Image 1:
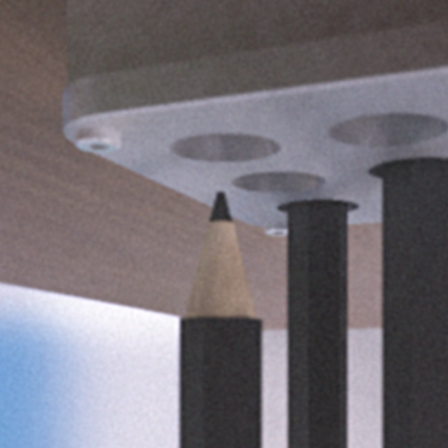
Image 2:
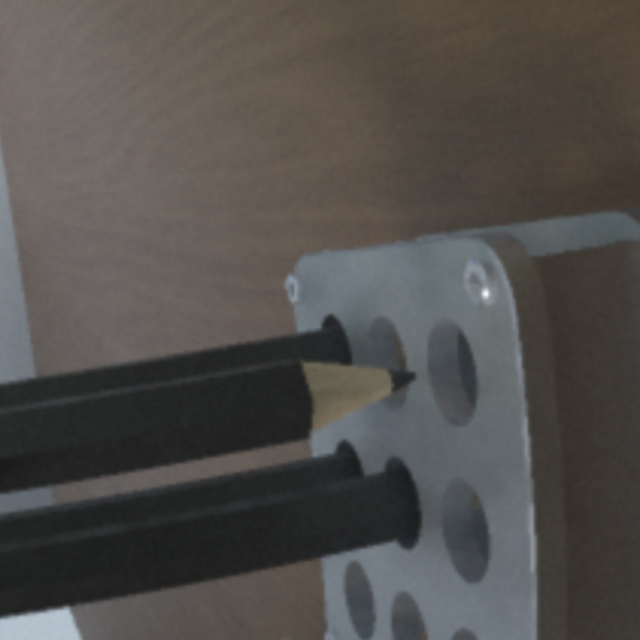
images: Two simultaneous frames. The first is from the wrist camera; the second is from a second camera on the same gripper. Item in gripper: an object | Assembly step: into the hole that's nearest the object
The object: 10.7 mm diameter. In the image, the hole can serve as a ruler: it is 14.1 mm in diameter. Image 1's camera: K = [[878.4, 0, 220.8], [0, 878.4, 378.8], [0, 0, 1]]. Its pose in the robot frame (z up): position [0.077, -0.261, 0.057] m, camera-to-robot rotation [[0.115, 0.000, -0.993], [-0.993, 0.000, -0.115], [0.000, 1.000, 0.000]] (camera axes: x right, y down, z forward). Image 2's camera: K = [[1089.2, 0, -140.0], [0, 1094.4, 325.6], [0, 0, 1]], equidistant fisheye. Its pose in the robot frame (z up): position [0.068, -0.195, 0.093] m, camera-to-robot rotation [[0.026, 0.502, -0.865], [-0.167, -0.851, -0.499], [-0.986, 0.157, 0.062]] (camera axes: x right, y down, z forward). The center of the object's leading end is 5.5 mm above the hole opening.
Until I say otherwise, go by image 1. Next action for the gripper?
It's lined up and straight, so push it straight in.
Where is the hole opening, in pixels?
[225, 148]
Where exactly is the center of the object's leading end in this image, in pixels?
[220, 192]
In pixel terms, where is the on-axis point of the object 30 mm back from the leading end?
[220, 428]
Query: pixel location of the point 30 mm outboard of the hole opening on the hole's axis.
[225, 384]
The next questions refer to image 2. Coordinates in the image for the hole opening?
[451, 372]
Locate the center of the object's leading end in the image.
[414, 376]
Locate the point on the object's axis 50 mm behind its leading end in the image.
[29, 446]
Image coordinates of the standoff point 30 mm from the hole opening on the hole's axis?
[235, 414]
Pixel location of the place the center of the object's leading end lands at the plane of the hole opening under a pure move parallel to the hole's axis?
[451, 368]
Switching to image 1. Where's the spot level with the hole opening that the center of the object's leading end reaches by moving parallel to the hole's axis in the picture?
[220, 148]
